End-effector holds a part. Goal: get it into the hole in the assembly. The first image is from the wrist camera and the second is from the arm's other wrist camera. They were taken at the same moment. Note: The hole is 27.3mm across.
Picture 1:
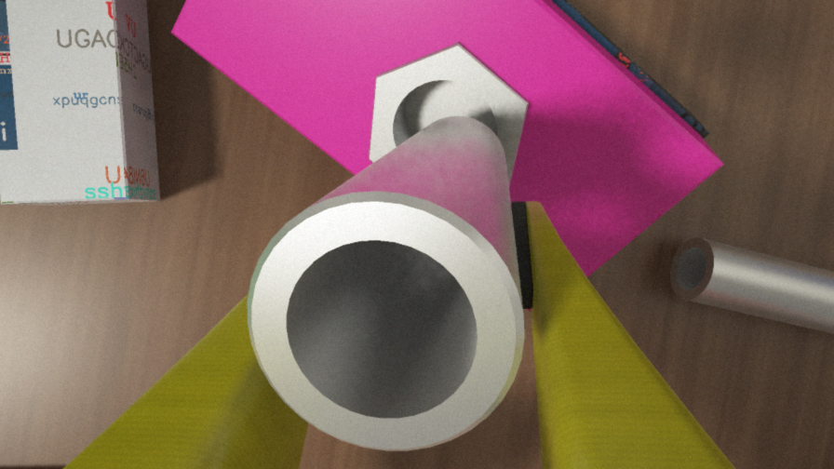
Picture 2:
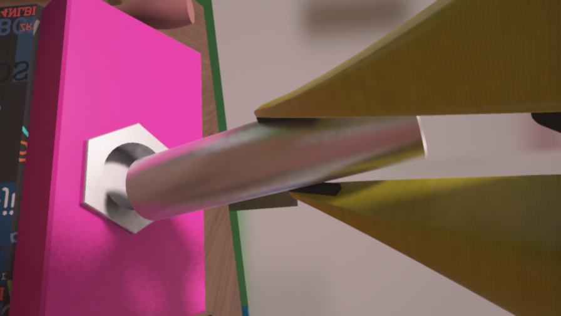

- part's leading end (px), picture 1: [456, 165]
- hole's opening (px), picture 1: [444, 133]
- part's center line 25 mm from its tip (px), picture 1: [448, 184]
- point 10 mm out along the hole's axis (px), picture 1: [438, 145]
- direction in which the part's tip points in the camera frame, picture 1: [0.14, -0.27, 0.95]
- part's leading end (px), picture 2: [151, 188]
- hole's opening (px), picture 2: [137, 175]
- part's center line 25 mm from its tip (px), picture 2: [207, 173]
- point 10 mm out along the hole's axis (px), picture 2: [152, 171]
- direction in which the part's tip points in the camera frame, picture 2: [-0.91, 0.24, 0.34]
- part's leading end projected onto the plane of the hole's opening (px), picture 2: [135, 192]
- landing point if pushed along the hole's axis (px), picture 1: [461, 151]
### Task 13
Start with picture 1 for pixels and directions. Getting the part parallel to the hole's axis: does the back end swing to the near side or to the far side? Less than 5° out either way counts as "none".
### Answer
far side
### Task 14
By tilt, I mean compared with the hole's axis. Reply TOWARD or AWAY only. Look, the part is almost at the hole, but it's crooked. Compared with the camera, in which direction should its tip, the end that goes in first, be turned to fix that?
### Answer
TOWARD
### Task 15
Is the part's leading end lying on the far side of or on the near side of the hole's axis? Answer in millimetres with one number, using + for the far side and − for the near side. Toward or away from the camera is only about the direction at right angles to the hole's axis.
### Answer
+2.8
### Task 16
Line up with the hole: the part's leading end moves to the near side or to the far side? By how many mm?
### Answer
2.8 mm to the near side
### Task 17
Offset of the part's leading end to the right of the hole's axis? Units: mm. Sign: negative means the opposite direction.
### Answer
+6.0
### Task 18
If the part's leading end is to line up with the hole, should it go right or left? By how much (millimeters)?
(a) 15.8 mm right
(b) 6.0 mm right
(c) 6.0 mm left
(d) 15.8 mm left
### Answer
c
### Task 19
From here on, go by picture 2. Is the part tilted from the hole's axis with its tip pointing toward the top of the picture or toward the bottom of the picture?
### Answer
down
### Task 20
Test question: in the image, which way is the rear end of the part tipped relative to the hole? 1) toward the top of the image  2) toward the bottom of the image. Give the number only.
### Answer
1
